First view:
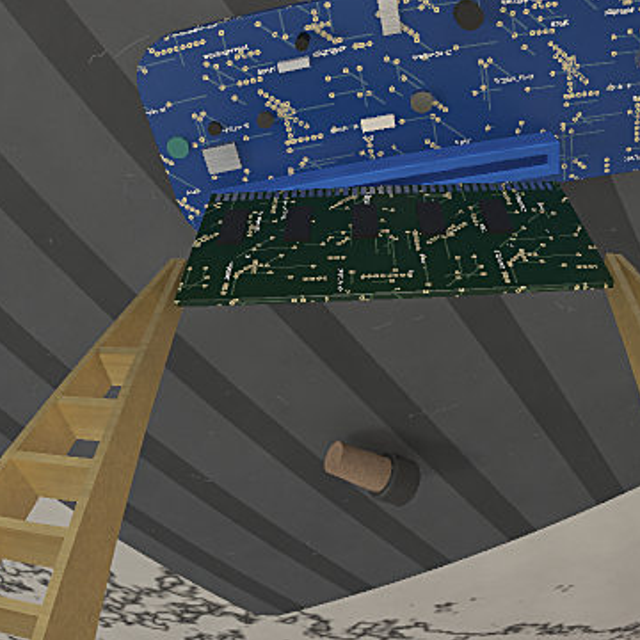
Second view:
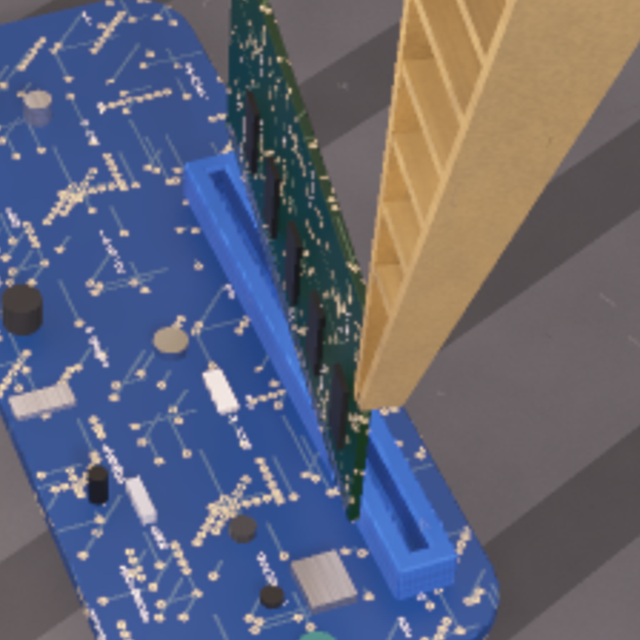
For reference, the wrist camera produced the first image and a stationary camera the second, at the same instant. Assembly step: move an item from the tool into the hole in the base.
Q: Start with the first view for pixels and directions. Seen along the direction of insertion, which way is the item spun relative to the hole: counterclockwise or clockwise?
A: It's spun clockwise.
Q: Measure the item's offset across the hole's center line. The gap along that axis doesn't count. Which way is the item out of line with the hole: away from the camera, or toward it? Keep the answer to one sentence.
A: It is out of line toward the camera.
